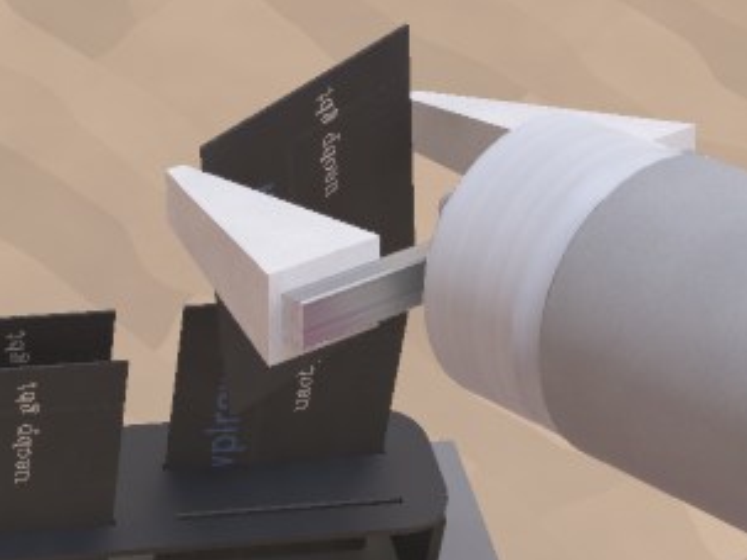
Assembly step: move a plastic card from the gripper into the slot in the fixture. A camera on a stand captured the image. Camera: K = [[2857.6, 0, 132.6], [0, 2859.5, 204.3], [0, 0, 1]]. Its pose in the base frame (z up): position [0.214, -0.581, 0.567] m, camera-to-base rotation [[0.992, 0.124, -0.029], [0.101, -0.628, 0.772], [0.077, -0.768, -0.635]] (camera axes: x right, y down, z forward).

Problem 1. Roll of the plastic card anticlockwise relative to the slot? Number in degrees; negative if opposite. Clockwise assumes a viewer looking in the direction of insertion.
26.0
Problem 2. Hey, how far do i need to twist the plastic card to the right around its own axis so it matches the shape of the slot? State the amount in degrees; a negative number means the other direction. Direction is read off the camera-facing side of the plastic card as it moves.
-26.0
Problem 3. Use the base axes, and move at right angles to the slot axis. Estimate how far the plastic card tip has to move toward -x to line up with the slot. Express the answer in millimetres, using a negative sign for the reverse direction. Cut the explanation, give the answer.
2
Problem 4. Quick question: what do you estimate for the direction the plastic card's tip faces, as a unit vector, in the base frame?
[0.15, 0.14, -0.98]
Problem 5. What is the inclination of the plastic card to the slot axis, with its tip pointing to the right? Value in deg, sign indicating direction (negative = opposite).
8.4
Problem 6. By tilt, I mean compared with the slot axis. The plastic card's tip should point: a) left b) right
a
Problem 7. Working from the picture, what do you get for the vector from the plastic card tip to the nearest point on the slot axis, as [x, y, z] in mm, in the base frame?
[-2.1, 1.3, 0.0]
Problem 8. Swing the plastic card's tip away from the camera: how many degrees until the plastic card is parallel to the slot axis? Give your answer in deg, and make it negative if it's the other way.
-8.6
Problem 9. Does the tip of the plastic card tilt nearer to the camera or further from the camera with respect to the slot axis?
Further
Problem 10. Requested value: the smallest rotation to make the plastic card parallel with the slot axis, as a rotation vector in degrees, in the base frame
[-8, 9, 0]
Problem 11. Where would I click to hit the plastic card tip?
(323, 356)
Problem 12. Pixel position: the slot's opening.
(289, 508)
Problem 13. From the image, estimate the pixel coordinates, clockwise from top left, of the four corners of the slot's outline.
(181, 514), (395, 498), (396, 502), (182, 518)
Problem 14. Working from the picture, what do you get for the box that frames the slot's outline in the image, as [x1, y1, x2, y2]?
[181, 498, 396, 518]
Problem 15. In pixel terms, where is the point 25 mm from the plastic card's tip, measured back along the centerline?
(318, 283)
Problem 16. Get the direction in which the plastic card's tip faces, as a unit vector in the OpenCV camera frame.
[0.09, 0.68, 0.72]
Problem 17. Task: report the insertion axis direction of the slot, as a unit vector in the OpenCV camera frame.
[-0.08, 0.77, 0.64]
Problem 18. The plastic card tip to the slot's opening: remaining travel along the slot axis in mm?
50 mm
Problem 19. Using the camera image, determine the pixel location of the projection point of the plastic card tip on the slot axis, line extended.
(314, 351)
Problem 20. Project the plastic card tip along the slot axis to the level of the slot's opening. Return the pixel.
(298, 513)
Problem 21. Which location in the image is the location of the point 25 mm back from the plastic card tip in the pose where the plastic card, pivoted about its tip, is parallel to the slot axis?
(337, 273)
